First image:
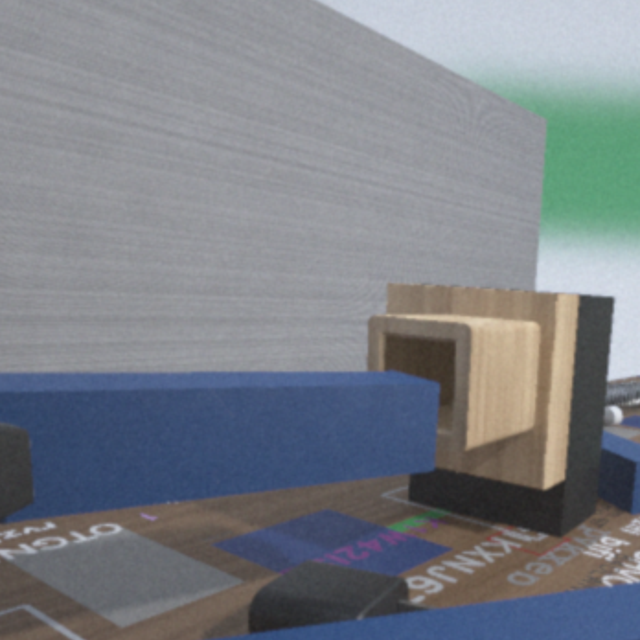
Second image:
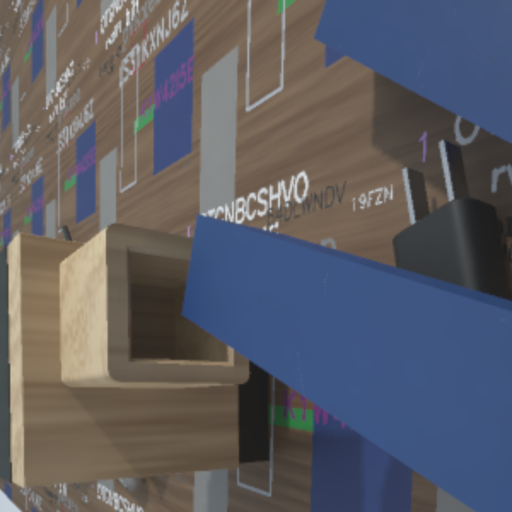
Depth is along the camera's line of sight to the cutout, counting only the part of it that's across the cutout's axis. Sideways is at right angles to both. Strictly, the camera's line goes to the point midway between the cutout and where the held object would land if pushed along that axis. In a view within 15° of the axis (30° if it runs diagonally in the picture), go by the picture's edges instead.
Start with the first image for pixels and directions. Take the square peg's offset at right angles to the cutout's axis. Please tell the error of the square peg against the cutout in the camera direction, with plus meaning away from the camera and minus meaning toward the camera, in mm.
-5 mm
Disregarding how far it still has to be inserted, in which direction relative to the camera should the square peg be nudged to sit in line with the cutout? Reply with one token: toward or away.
away
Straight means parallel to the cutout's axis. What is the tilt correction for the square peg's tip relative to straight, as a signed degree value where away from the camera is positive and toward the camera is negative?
+20.6°
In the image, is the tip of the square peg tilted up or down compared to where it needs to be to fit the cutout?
down
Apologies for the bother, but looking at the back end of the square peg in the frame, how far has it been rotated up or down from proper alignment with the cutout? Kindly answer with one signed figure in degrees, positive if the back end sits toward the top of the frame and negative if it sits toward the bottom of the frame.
+6.9°
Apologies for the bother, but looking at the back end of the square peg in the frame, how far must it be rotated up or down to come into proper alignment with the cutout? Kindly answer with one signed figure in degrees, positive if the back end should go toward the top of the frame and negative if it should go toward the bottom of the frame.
-6.9°
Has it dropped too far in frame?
Yes
